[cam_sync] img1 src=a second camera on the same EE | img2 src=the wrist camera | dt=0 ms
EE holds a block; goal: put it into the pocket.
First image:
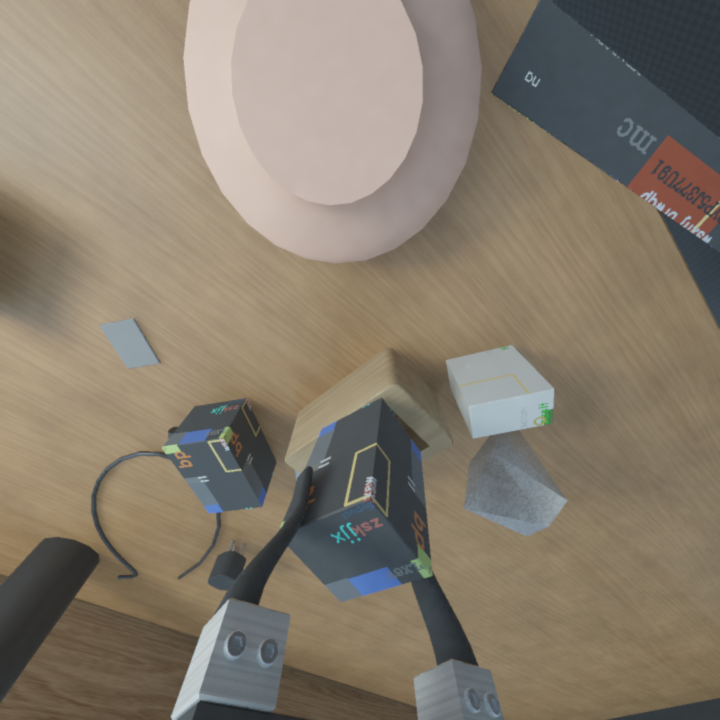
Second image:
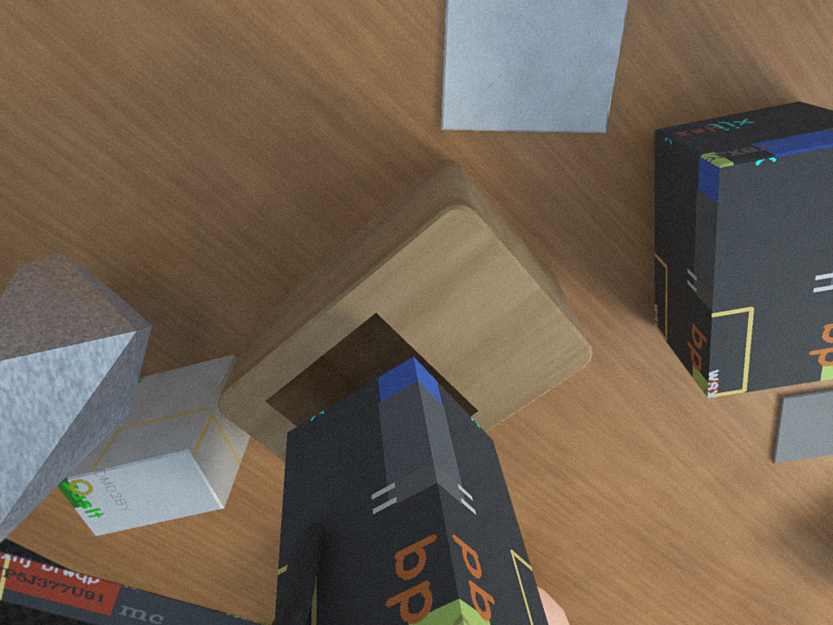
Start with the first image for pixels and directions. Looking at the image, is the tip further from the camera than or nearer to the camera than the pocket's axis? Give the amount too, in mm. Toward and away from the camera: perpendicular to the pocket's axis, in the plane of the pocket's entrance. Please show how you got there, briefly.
The first image: tip at [371, 440], pocket at [380, 443]
The second image: tip at [393, 434], pocket at [372, 406]
Let g be the gap along the axis, d the offset away from the first image's camera, and s the offset to the right in the first image
s ≈ -5.6 mm
In the first image it looks -2.3 mm out along the axis: 0.71 g + 0.7 d + 0.01 s = -2.3
In the second image it looks 7.7 mm out along the axis: 0.61 g - 0.78 d + 0.14 s = 7.7
Solving: g = 4.3 mm, d = -7.5 mm
=> Nearer, 7.5 mm
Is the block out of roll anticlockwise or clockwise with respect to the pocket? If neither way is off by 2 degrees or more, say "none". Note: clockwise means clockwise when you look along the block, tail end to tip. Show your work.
Across its tip, its midline runs from [342, 453] to [401, 425]
Matched to the pocket, that would run from [345, 456] to [398, 422]
So it's rolled about 7° clockwise
=> Clockwise
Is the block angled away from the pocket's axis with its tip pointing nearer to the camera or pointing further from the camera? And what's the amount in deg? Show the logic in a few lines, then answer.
Tip at [371, 440]
50 mm back along its center line: [360, 509]
If it were straight, that would be at [373, 520]
The difference has a component of 9.8 px nearer to the camera
At about 1.38 px/mm, that's 9.8 / 1.38 = 7.1 mm
Its tail end leans asin(7.1 / 50) = 8° that way, so its tip points further from the camera
=> Further, 8 degrees
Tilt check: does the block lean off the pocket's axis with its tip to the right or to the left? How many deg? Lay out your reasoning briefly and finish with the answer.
Tip at [371, 440]
50 mm back along its center line: [360, 509]
If it were straight, that would be at [373, 520]
The difference has a component of 12.1 px to the left
At about 2.24 px/mm, that's 12.1 / 2.24 = 5.4 mm
Its tail end leans asin(5.4 / 50) = 6° that way, so its tip points to the right
=> Right, 6 degrees
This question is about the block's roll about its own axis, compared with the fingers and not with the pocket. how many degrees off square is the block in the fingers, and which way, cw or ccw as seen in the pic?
23° cw
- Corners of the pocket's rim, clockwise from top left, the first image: [330, 440], [385, 403], [430, 446], [375, 477]
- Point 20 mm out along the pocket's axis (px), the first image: [382, 469]
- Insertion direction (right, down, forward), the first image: [0.01, -0.49, 0.87]
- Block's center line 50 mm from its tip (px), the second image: [415, 605]
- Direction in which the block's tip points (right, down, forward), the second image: [-0.13, -0.59, 0.80]
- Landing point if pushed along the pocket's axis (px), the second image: [394, 425]
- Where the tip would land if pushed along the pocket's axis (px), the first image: [370, 434]
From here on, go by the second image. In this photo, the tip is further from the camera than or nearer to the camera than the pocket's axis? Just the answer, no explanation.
Further
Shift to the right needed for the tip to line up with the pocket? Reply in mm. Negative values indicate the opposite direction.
-6.6
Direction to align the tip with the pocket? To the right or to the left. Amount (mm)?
Left, 6.6 mm
